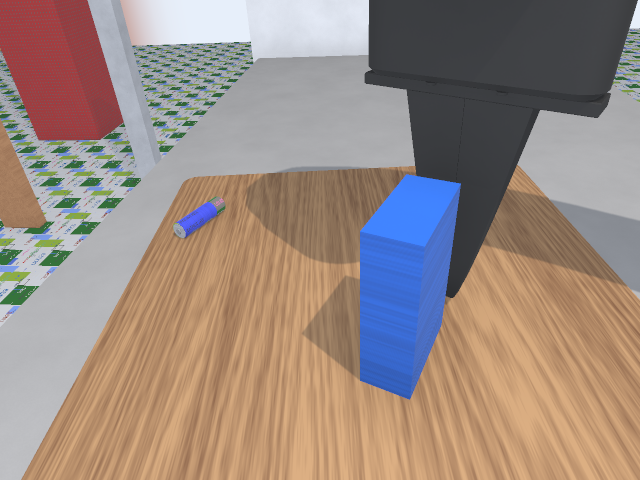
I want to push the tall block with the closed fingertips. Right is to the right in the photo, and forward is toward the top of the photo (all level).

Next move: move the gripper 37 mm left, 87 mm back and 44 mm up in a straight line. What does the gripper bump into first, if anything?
The tall block
